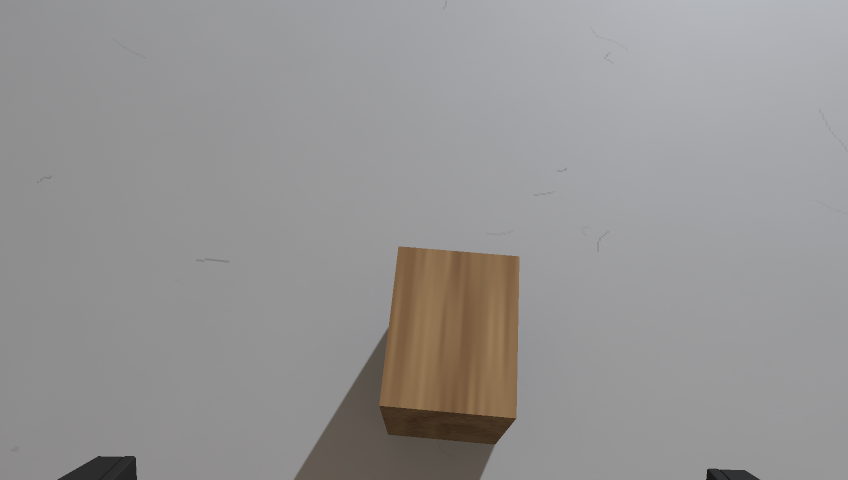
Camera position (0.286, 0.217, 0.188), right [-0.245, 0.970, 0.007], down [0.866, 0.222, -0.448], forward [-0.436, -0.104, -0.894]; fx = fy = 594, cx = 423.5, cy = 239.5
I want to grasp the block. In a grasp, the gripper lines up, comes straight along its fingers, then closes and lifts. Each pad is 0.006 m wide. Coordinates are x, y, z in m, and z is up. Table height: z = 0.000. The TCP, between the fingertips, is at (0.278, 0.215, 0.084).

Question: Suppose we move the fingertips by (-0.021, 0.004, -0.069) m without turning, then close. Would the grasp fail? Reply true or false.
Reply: false

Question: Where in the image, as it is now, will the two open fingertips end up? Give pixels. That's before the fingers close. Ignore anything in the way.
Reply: (288, 421) and (614, 428)
